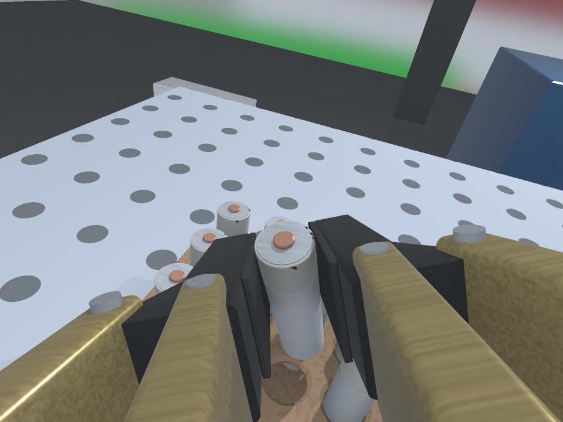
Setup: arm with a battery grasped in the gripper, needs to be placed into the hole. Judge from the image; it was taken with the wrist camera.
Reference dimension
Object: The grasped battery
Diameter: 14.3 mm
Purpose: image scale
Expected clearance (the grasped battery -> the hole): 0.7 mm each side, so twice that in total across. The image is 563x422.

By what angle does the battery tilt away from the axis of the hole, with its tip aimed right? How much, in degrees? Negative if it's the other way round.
13

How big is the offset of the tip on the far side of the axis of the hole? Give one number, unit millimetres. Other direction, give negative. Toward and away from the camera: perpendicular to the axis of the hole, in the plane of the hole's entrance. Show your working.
Tip at (302, 338), hole at (286, 379)
Gap along the axis ≈ 21.9 mm
Pushed straight in, it lands at (291, 373)
Its miss has a component of 7.1 px away from the camera
Scale that way ≈ 2.58 px/mm
Offset = 7.1 / 2.58 = 2.8 mm
Answer: 2.8

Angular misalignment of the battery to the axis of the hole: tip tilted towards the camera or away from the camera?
away

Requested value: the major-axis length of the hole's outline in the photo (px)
44

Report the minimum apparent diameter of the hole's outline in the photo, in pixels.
40

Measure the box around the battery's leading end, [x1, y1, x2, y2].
[281, 319, 324, 360]

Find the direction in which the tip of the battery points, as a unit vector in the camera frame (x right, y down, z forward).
[0.13, 0.71, 0.70]

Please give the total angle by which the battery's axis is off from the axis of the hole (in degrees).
18
